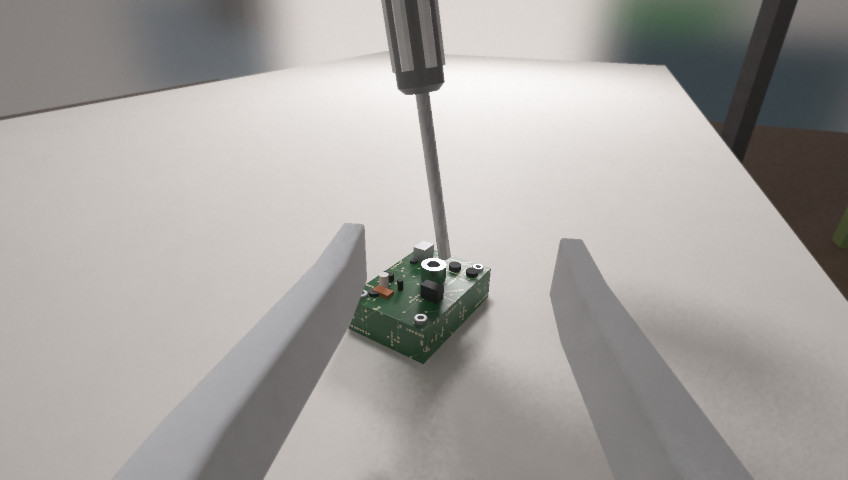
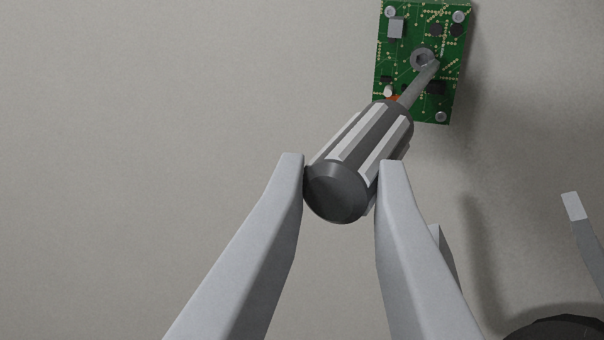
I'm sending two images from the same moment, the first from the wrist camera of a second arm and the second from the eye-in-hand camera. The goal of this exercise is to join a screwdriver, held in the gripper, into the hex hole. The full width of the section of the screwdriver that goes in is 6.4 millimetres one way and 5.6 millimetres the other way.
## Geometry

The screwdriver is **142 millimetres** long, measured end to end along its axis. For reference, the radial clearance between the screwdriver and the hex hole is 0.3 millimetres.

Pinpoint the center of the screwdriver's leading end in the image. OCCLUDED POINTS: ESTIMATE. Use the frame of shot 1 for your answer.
(444, 258)
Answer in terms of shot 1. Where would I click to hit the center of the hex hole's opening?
(433, 264)
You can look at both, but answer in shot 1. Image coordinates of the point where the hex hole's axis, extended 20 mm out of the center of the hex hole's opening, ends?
(434, 230)
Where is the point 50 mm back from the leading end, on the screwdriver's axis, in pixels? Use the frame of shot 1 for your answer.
(431, 162)
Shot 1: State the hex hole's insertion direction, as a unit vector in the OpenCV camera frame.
[-0.02, 0.89, 0.46]
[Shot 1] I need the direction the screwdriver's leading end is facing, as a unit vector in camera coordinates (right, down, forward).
[0.14, 0.92, 0.36]
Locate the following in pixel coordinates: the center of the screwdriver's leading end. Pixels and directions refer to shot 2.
(434, 64)
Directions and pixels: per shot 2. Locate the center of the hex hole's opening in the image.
(422, 59)
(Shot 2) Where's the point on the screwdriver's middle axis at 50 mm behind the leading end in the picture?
(410, 95)
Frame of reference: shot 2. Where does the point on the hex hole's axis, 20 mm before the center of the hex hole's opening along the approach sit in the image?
(420, 71)
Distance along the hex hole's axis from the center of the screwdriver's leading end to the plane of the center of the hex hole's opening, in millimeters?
6 mm
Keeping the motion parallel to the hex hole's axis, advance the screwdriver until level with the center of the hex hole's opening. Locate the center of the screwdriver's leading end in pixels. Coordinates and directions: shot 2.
(434, 60)
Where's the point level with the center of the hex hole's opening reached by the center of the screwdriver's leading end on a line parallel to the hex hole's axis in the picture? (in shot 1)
(444, 268)
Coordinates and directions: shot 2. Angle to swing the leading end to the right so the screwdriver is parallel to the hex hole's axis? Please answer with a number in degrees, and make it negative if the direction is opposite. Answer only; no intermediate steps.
-11
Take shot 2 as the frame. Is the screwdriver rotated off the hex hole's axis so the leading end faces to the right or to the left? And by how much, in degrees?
Right, 11°
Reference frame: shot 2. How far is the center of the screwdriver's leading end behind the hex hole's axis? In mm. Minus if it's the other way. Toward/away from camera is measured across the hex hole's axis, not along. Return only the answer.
0
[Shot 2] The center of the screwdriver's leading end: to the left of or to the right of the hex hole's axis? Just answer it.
Right
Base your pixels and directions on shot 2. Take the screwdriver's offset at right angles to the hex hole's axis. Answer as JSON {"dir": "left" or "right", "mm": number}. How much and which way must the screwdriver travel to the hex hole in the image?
{"dir": "left", "mm": 7}
